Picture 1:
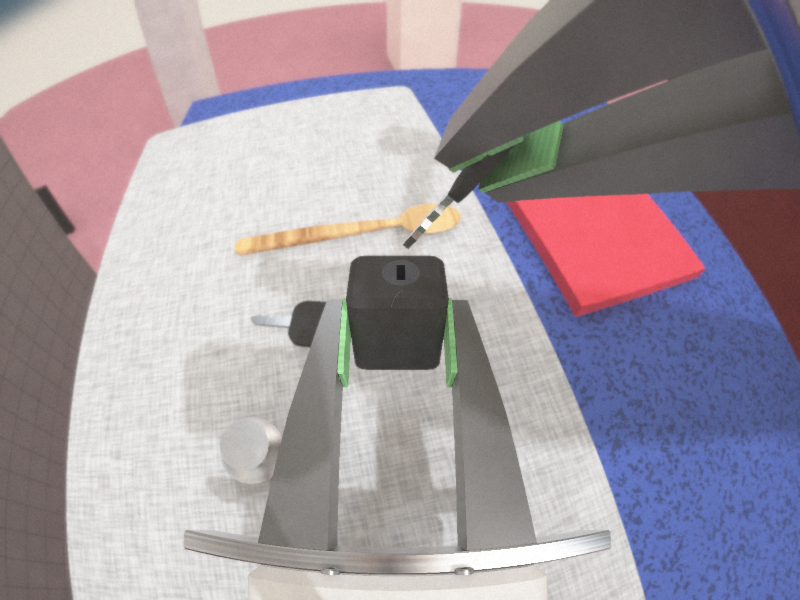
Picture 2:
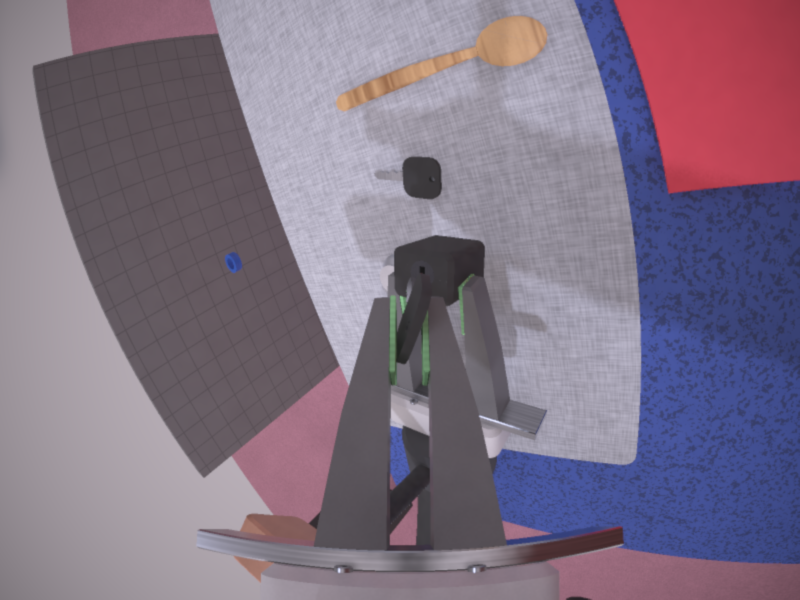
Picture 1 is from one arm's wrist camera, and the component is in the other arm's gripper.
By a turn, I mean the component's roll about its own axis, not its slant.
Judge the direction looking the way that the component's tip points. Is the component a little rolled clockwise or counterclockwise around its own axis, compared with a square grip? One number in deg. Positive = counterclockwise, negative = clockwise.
-20
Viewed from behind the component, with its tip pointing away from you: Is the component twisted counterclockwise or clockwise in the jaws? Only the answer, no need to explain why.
Clockwise
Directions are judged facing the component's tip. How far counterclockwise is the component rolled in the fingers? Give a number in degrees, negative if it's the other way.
20
